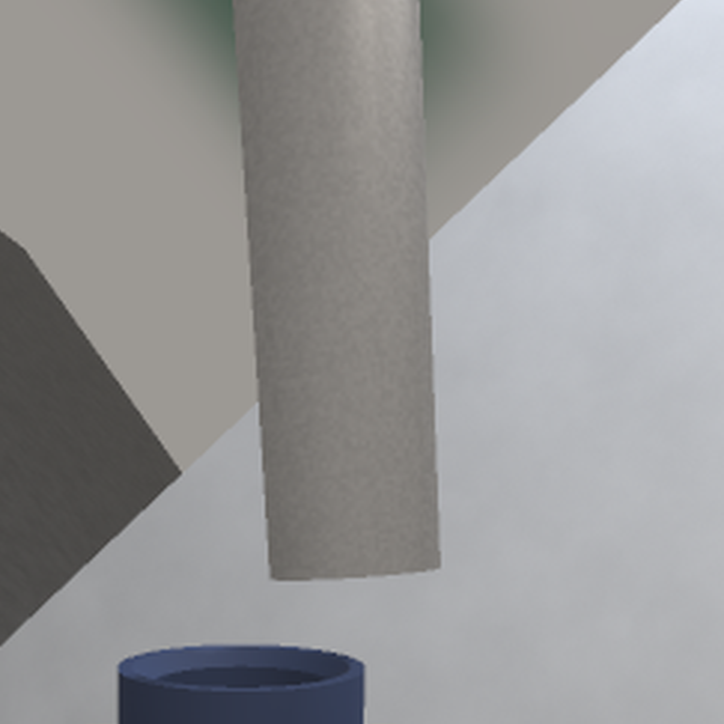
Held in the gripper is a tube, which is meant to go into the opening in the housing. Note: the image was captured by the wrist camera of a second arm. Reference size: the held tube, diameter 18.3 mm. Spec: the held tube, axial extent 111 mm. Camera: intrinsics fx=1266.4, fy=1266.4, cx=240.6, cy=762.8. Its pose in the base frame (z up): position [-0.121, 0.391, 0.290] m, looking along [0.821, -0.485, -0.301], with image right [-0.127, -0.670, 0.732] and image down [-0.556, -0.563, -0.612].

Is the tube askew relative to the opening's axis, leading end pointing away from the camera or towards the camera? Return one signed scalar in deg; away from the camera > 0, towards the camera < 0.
-4

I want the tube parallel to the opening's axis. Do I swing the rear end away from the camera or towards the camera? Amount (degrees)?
towards, 4 degrees

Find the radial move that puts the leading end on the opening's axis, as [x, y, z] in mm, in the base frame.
[-4.1, 10.1, -8.1]

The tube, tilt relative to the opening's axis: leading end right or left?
right

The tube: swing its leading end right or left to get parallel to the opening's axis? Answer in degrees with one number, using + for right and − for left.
-4

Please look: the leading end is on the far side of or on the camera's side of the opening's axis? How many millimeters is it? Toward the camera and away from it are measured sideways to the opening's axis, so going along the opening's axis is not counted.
far side, 6.6 mm

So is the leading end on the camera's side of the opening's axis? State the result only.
no

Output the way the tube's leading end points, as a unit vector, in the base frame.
[-0.39, -0.69, -0.61]

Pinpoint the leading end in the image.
(354, 573)

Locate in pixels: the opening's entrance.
(241, 665)

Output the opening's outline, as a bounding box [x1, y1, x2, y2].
[150, 650, 331, 683]

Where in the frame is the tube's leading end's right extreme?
(440, 567)

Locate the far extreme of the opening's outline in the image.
(245, 649)

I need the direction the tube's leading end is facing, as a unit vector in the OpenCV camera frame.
[0.07, 0.98, 0.20]

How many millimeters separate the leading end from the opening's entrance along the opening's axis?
9.0 mm

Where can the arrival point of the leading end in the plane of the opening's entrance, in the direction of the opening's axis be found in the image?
(352, 655)

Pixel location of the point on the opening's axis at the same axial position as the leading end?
(241, 579)
